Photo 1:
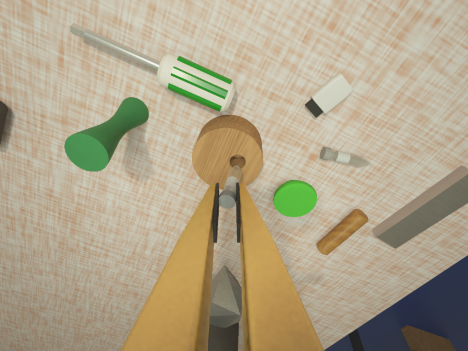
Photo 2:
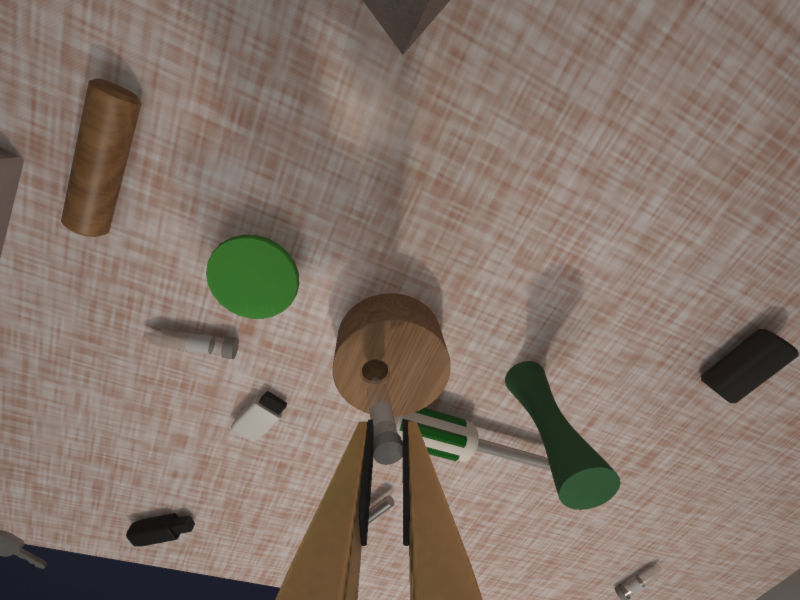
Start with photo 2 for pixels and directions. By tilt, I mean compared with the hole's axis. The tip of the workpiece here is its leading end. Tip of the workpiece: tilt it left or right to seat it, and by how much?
Right by 6°
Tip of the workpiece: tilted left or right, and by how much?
Left by 6°
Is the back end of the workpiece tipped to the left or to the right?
right
